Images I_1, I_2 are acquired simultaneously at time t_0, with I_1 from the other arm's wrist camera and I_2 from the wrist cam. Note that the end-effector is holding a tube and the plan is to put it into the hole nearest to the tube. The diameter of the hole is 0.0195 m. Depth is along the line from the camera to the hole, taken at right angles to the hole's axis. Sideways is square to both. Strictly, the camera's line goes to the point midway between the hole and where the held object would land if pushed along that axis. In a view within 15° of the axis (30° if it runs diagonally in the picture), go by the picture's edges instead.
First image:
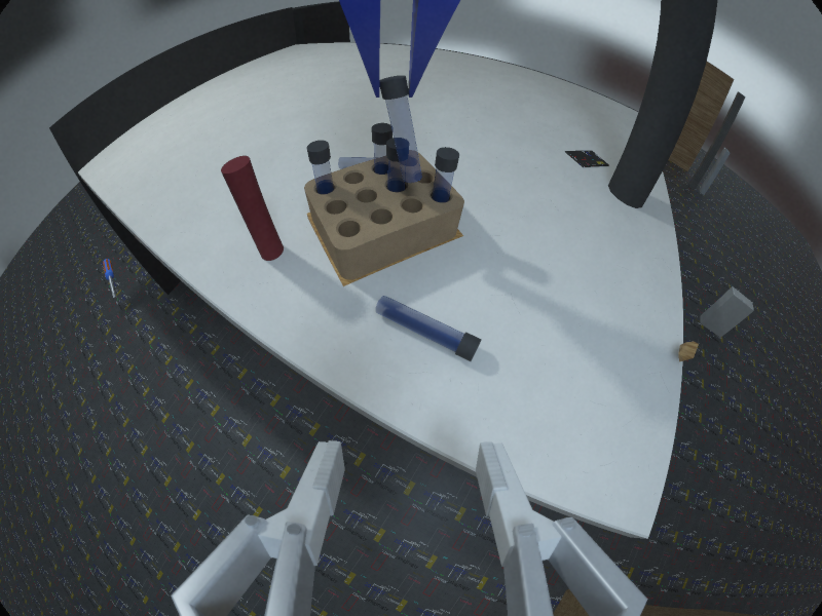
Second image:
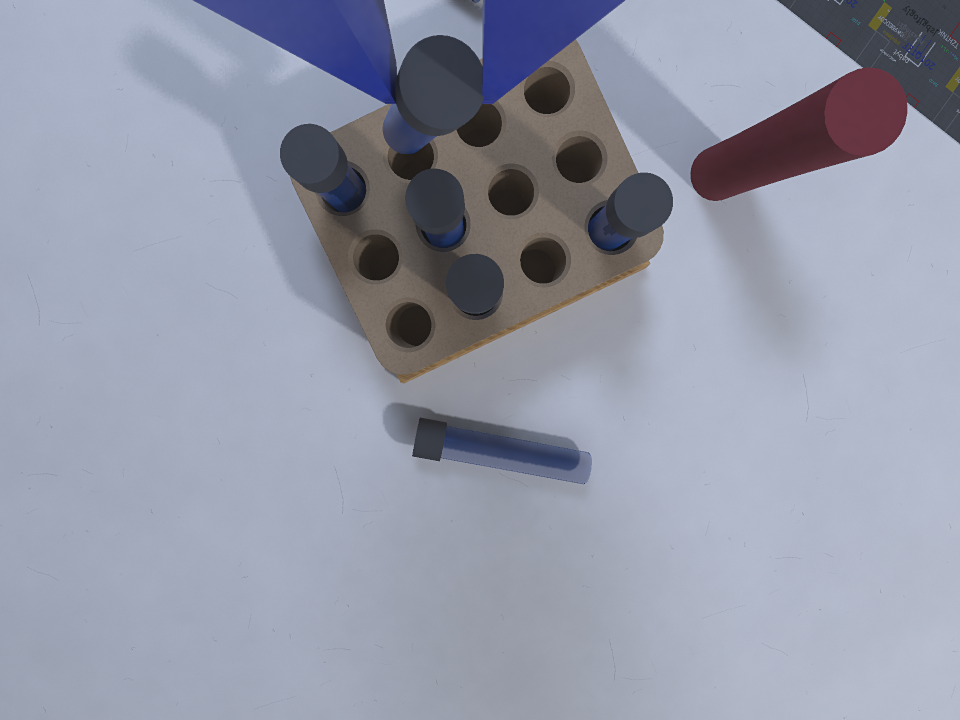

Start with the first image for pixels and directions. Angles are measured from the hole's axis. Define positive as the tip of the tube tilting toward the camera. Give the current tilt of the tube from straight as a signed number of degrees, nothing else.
10

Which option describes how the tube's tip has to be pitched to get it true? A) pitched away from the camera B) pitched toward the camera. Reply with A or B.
A

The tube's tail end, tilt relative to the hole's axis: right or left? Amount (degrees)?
left, 14 degrees

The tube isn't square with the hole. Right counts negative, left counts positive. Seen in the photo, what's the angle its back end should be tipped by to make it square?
-14°

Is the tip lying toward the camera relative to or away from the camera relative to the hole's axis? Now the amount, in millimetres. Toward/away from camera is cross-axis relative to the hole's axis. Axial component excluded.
0 mm
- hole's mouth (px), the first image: (412, 204)
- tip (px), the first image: (412, 178)
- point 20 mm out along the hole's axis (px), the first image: (413, 188)
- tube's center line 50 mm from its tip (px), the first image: (402, 125)
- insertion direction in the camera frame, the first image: [-0.06, 0.46, 0.88]
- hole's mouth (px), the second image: (410, 155)
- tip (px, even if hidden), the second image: (405, 130)
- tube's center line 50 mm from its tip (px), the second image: (421, 109)
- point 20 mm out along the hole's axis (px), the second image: (404, 140)
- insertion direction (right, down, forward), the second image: [0.00, -0.04, 1.00]
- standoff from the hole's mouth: 31 mm
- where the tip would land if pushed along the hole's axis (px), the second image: (414, 155)
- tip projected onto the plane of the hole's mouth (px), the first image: (410, 204)
